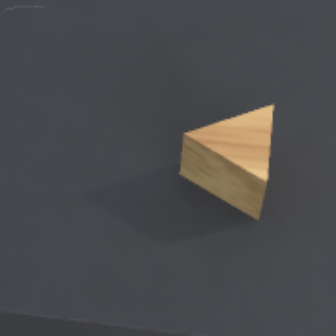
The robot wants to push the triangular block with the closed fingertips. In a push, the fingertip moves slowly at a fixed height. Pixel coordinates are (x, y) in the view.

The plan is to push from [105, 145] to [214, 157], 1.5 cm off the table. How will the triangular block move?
It slides along with almost no turn.
